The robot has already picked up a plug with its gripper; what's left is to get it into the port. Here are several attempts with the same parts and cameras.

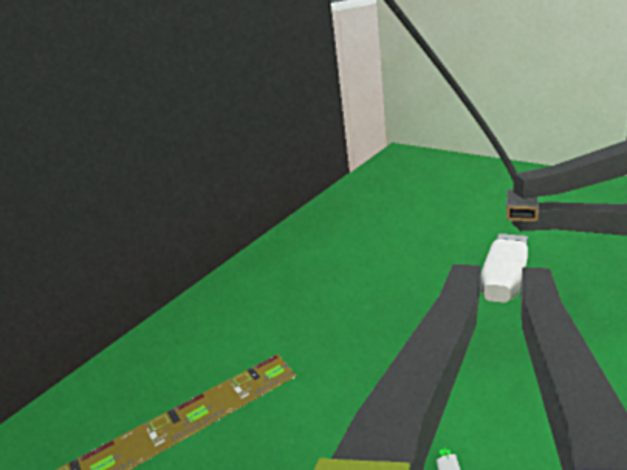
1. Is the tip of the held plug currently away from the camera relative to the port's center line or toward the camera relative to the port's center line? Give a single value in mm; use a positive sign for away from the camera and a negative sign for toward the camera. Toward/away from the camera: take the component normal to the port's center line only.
-0.5
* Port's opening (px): (522, 213)

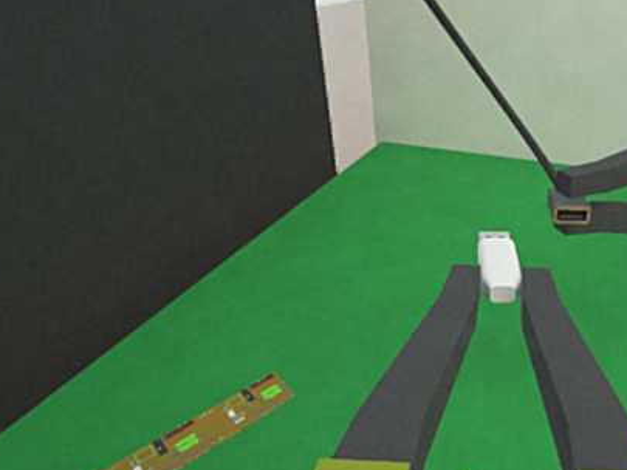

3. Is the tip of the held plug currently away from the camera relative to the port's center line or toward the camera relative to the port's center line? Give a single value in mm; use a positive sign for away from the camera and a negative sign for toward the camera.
2.2
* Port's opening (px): (571, 215)

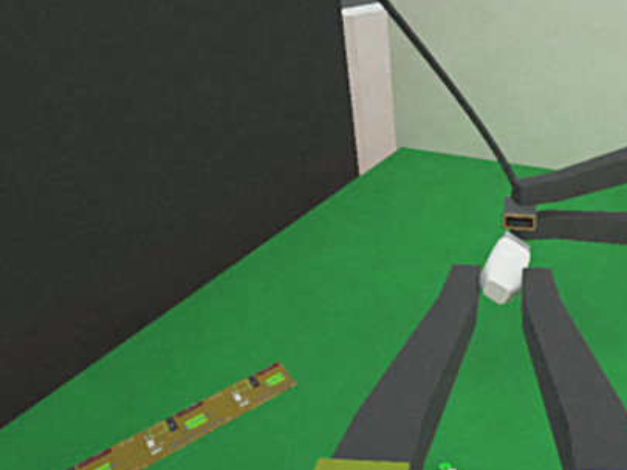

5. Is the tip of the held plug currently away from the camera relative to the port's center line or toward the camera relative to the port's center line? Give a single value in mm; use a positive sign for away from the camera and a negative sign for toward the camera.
1.8
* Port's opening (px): (519, 222)

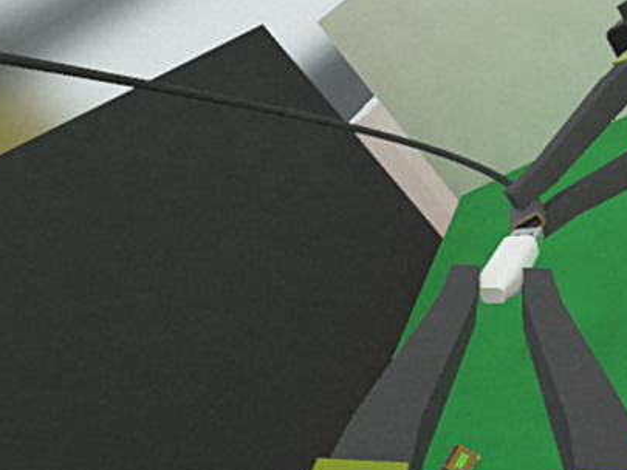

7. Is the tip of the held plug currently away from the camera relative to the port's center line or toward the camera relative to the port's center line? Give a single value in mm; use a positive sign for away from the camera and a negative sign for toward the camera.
-2.5
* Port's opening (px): (527, 225)
